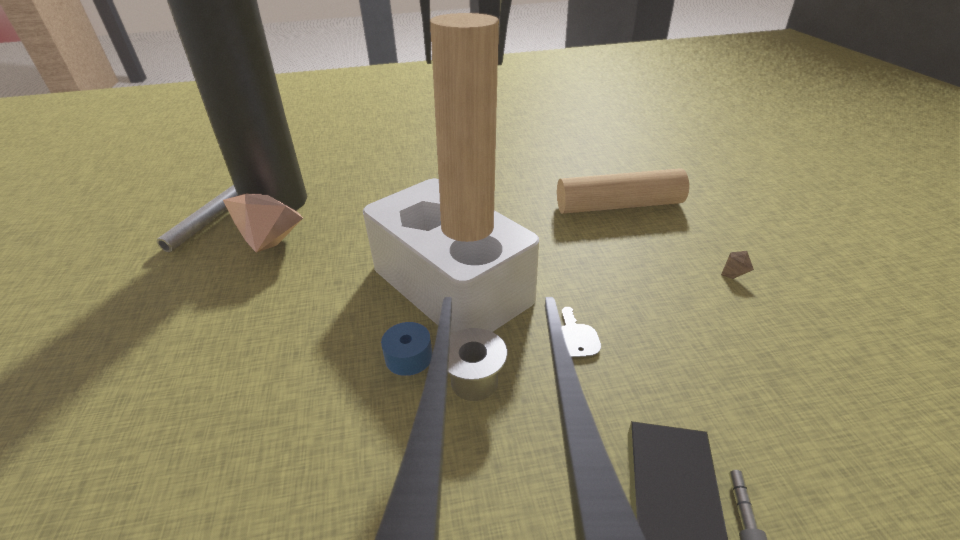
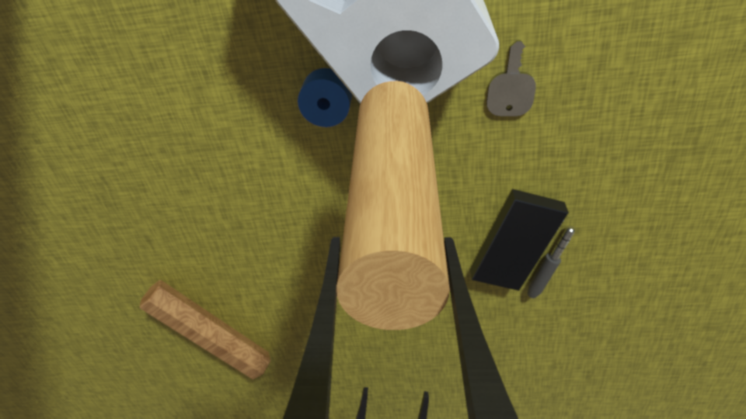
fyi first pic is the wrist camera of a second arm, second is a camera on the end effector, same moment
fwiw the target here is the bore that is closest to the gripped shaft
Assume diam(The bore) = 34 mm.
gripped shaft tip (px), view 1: (467, 226)
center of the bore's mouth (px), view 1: (476, 248)
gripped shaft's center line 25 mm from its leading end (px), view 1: (466, 188)
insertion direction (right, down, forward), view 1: [0.03, 0.78, 0.63]
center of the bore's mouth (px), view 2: (406, 66)
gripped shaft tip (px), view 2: (393, 113)
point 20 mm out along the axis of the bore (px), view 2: (405, 83)
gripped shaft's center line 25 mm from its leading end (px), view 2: (393, 141)
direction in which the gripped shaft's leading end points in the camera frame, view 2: [0.03, -0.60, 0.80]
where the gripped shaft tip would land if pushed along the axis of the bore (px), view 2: (395, 89)
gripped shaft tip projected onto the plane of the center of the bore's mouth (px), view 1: (469, 260)

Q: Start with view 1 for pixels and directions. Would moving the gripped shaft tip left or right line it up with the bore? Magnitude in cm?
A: right, 0.46 cm

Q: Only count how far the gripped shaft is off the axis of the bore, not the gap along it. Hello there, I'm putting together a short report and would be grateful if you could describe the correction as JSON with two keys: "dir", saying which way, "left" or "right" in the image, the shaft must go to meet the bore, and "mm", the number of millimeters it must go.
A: {"dir": "right", "mm": 4.6}

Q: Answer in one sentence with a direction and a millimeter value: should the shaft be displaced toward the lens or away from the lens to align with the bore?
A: It should be displaced 12.2 mm away from the lens.

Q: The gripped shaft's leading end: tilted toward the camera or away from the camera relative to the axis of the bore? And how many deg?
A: toward, 1 degree

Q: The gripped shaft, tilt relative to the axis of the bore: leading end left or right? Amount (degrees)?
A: left, 2 degrees

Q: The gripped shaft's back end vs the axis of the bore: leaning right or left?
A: right

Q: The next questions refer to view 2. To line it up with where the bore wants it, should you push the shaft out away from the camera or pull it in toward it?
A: Pull in
